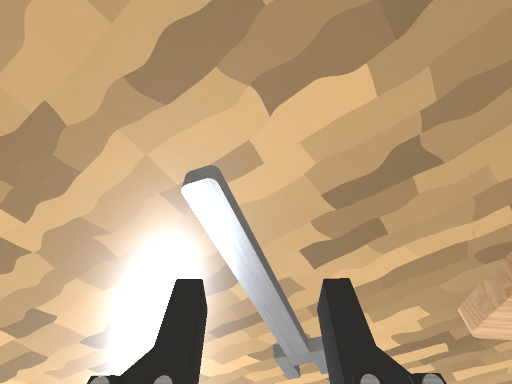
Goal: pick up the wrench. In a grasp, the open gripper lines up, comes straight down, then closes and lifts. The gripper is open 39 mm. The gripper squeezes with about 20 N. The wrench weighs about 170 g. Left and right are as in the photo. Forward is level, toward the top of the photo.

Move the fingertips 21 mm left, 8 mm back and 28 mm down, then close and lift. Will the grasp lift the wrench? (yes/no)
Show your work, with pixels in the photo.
Open fingertips: [164, 249] and [256, 249]
Their height above the table: 5 mm
Way in: a finger hits the wrench at [264, 266].
Answer: no

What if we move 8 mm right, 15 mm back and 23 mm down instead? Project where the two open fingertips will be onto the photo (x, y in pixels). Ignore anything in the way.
[235, 269] and [326, 268]

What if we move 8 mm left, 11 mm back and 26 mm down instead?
[196, 258] and [287, 257]

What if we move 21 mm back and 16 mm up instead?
[206, 370] and [320, 369]

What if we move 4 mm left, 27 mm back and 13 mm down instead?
[205, 306] and [297, 305]
